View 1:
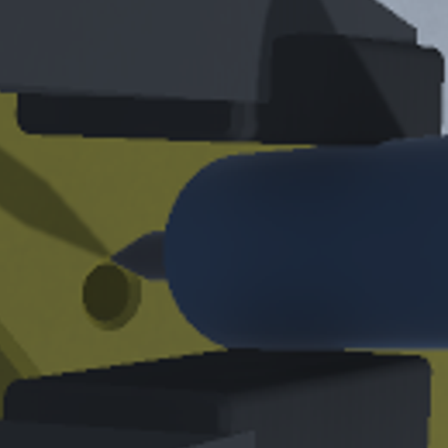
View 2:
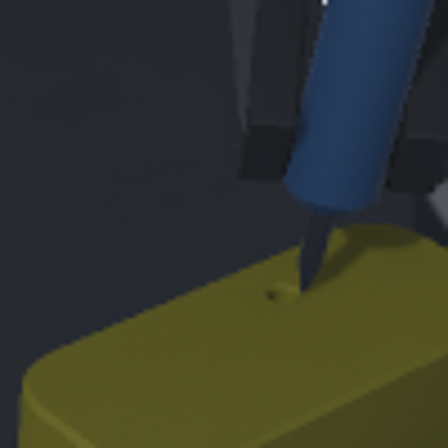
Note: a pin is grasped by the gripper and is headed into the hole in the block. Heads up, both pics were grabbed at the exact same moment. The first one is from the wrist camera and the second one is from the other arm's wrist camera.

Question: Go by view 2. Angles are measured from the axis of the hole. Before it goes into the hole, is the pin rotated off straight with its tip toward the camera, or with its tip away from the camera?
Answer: It's rotated with its tip toward the camera.
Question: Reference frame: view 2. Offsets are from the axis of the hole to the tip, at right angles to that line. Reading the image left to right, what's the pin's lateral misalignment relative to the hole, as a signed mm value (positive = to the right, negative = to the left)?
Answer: +2.2 mm
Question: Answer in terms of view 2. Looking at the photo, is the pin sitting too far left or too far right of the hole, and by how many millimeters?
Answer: Too far right, 2.2 mm
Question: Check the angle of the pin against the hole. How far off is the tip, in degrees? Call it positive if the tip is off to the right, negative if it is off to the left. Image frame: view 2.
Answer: -4°
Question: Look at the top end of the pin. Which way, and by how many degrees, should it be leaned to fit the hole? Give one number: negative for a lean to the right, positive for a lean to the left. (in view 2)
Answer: +4°
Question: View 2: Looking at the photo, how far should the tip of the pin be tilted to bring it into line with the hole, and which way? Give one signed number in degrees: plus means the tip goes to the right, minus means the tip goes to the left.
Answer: 4°
